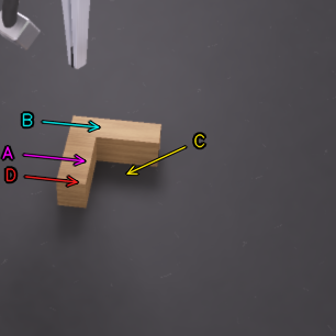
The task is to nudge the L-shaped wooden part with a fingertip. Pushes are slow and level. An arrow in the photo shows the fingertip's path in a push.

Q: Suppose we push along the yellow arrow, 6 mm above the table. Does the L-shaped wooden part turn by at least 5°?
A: Yes
